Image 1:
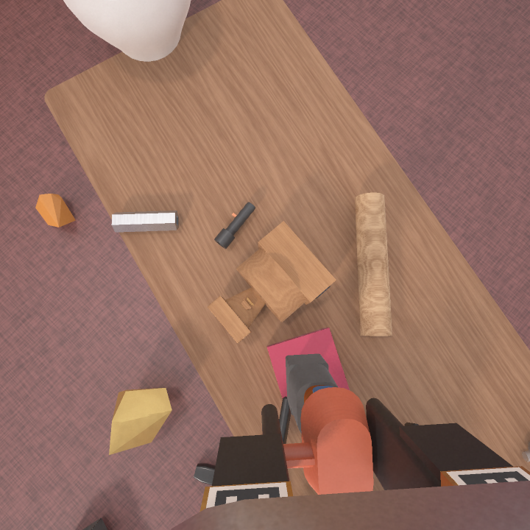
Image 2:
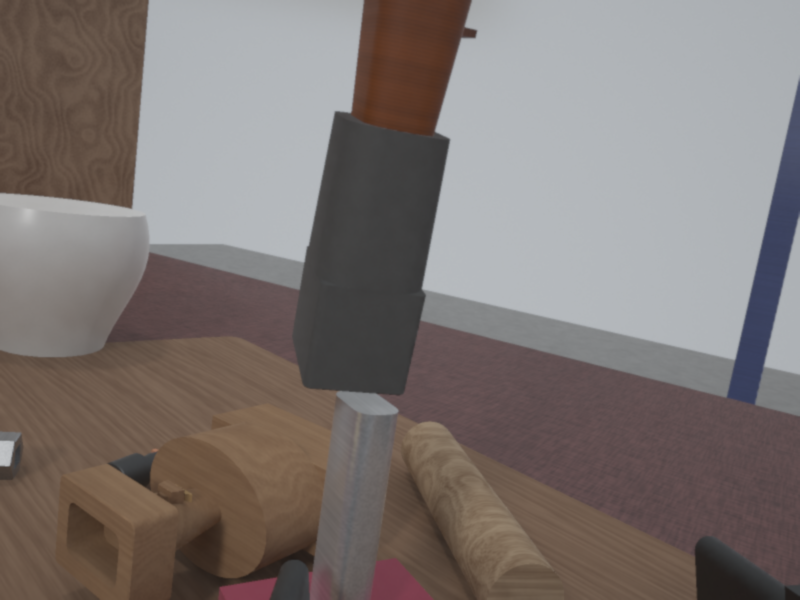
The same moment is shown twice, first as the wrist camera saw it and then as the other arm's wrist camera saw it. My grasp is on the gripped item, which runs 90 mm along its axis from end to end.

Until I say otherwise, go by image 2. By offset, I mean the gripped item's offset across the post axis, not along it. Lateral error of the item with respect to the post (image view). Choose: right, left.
Left
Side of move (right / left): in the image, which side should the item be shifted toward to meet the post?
Right
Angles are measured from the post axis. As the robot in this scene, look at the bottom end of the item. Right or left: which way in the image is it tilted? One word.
left
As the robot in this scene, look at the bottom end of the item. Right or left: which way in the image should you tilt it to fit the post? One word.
right
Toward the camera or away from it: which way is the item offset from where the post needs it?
Away
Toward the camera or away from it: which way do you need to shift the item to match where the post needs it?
Toward
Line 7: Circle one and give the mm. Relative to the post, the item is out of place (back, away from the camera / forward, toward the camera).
Back, away from the camera, 1.4 mm
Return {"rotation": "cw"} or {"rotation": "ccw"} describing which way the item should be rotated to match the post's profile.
{"rotation": "ccw"}
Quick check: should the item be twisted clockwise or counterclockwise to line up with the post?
counterclockwise
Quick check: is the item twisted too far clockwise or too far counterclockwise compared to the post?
clockwise
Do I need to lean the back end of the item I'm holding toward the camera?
No.
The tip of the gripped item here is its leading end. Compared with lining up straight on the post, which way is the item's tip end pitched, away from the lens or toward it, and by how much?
Away from the lens, 9°
